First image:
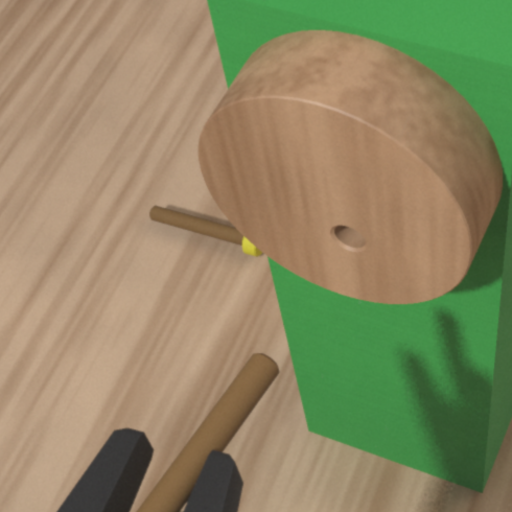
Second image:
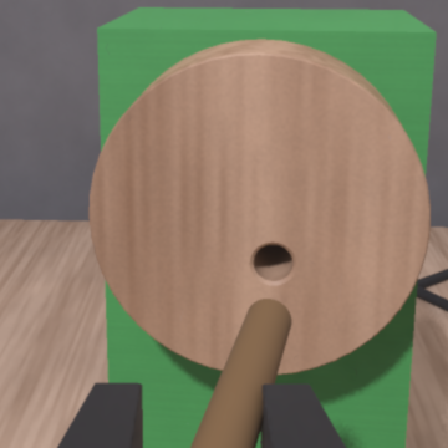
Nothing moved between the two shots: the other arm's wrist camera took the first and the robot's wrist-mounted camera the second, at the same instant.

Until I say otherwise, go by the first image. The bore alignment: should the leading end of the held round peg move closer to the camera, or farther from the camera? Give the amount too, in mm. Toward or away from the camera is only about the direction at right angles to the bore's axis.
Farther, 7.4 mm
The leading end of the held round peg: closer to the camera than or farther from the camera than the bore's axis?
Closer
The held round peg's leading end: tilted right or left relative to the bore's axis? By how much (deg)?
Right, 7°
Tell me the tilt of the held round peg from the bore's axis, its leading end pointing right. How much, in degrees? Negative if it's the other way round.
+7
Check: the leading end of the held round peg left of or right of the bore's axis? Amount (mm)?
Left, 2.7 mm
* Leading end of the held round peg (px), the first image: (267, 361)
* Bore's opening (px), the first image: (348, 238)
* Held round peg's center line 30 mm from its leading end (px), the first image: (175, 488)
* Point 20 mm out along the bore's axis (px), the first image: (309, 311)
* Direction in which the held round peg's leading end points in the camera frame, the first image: [0.50, -0.75, 0.43]
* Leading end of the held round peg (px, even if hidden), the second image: (269, 317)
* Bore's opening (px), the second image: (273, 264)
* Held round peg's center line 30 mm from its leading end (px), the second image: (224, 444)
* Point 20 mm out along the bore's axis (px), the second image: (270, 312)
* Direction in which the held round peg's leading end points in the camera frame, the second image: [0.24, -0.24, 0.94]
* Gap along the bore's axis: 37.5 mm
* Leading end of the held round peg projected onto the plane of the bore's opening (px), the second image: (274, 223)
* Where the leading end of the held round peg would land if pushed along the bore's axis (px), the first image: (346, 215)
